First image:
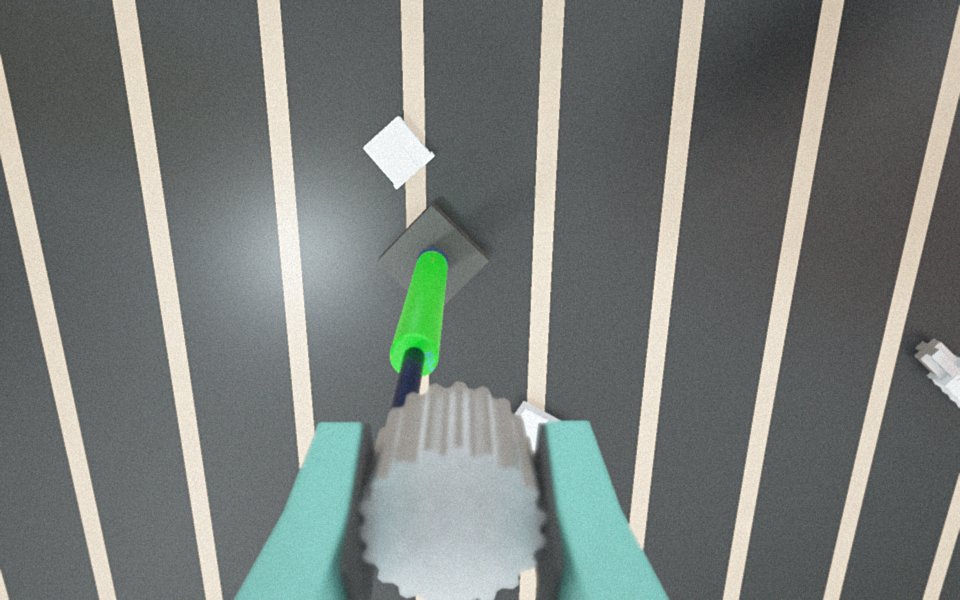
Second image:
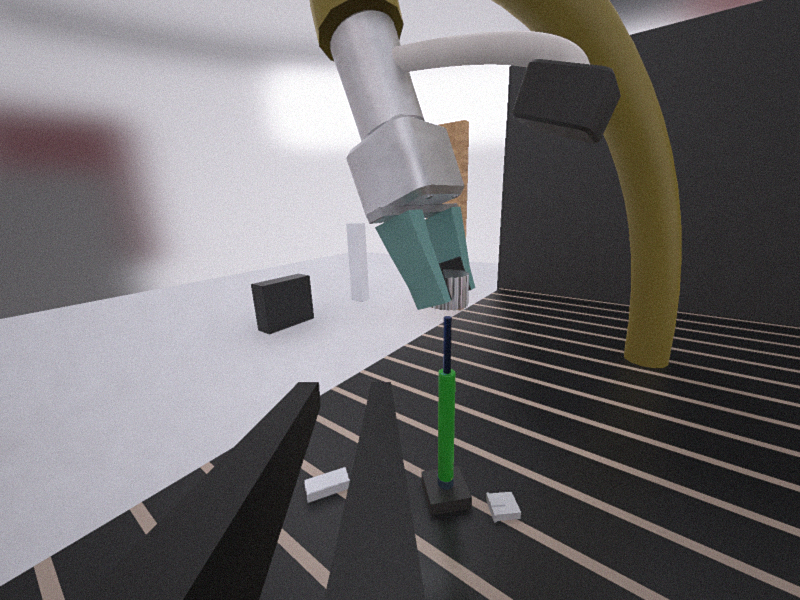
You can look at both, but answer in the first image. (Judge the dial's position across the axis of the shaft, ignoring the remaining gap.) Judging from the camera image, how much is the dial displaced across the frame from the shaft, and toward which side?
11 mm toward the right
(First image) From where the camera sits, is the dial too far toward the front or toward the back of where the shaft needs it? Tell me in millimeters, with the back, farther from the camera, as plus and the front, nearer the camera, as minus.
-8 mm
